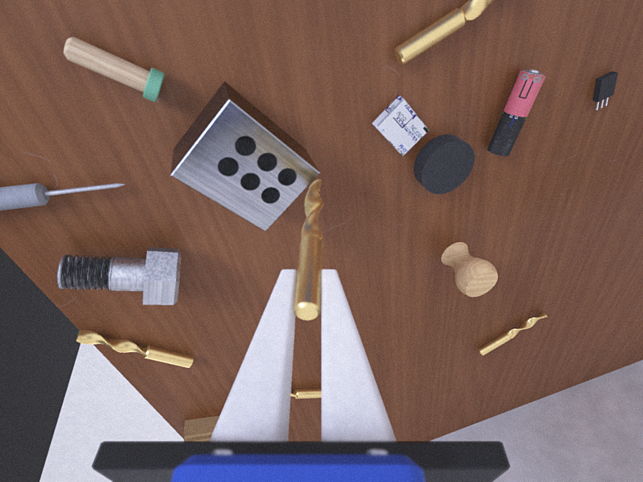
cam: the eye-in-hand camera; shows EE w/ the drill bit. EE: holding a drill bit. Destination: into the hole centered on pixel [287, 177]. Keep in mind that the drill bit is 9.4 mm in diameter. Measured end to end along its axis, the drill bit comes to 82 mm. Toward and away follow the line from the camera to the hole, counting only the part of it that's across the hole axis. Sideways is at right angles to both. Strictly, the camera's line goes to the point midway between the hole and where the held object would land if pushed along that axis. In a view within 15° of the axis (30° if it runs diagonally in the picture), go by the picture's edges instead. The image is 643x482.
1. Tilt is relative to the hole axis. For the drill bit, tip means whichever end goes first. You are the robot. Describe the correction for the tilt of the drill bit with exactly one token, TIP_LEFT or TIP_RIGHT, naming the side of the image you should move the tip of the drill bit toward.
TIP_LEFT

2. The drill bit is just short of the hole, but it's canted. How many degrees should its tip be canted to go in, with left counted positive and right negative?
+17°

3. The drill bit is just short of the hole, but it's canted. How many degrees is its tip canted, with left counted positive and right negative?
-17°

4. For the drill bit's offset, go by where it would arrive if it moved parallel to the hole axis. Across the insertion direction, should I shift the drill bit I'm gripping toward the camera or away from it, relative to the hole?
I should shift it toward the camera.

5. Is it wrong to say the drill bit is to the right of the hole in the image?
No

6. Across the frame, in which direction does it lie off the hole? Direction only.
right
